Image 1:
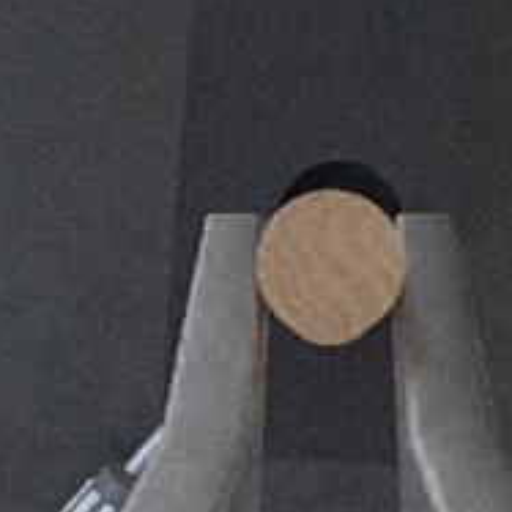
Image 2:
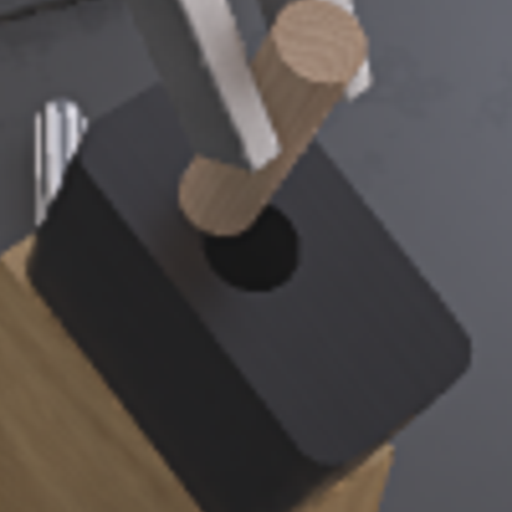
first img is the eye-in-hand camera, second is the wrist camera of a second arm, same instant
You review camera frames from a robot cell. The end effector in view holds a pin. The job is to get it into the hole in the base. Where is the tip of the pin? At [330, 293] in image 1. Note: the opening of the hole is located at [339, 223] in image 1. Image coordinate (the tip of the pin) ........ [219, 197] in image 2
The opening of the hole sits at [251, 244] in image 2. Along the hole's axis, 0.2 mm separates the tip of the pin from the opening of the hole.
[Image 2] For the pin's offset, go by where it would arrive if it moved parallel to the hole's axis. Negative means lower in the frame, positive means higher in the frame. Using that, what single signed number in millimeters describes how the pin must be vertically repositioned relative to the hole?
-7.5 mm
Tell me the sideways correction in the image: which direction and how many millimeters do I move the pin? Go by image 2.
Right, 4.8 mm
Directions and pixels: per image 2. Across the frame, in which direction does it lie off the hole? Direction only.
left
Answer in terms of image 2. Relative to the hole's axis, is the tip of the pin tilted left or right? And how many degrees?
0°
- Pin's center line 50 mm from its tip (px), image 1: [330, 264]
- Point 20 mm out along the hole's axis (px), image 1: [340, 204]
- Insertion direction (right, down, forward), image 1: [0.00, 0.17, 0.99]
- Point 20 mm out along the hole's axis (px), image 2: [289, 190]
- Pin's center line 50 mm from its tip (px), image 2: [318, 43]
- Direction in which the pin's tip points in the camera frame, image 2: [-0.16, 0.34, 0.93]
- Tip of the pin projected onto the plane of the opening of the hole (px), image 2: [219, 197]
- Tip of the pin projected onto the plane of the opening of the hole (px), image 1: [330, 293]
